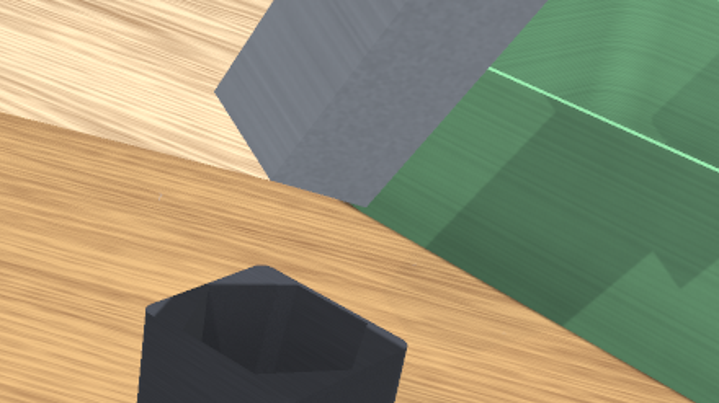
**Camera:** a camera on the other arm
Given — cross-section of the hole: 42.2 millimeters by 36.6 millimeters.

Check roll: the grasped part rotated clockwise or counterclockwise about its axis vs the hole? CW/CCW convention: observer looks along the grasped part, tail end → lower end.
Clockwise
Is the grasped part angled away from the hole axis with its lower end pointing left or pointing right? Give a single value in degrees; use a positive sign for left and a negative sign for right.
+22
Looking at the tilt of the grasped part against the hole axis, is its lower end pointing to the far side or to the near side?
Far side
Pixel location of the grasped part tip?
(310, 121)
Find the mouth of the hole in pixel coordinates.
(277, 326)
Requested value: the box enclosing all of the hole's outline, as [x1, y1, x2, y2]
[186, 284, 365, 373]
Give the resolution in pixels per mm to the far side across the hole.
2.3
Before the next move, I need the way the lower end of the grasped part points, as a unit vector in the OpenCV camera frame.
[-0.47, 0.46, 0.76]
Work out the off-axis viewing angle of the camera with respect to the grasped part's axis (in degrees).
52°
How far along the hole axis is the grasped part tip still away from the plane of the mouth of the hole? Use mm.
46.4 mm
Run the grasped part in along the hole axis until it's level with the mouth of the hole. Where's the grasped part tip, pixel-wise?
(276, 326)
